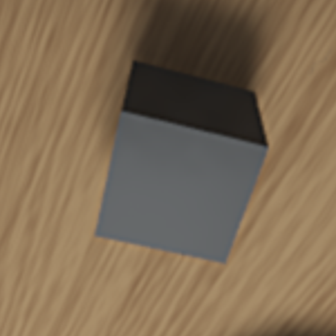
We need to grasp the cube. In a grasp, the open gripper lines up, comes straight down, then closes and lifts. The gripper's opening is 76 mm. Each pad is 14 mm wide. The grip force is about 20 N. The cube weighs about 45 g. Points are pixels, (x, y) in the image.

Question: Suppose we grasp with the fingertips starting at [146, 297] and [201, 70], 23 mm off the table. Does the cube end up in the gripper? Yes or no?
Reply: Yes
